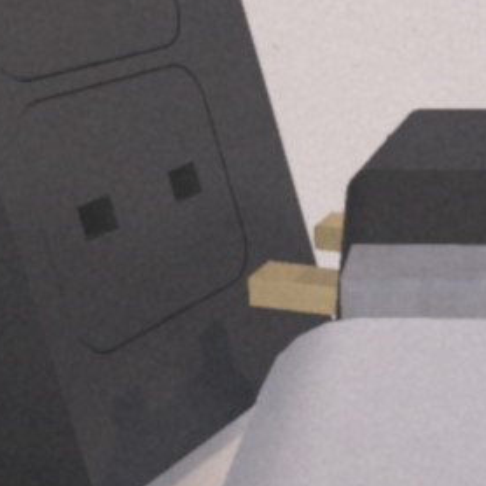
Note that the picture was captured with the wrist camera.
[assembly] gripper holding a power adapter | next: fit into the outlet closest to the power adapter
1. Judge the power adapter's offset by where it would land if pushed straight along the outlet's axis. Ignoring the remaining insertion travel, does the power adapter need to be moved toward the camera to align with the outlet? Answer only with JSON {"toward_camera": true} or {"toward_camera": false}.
{"toward_camera": true}
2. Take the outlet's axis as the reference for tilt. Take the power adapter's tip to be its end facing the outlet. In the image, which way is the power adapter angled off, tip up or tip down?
Tip up
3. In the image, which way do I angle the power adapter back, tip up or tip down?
Tip down
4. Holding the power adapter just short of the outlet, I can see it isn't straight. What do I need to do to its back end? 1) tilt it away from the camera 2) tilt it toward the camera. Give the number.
2
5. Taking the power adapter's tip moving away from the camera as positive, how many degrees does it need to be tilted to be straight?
7°
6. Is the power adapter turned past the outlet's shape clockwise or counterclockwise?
counterclockwise
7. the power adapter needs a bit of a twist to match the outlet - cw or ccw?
cw
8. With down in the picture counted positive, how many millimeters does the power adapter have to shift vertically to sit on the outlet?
-12.4 mm
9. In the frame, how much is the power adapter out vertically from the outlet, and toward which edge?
12.4 mm, toward the bottom edge
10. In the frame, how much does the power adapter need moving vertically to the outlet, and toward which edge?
12.4 mm, toward the top edge
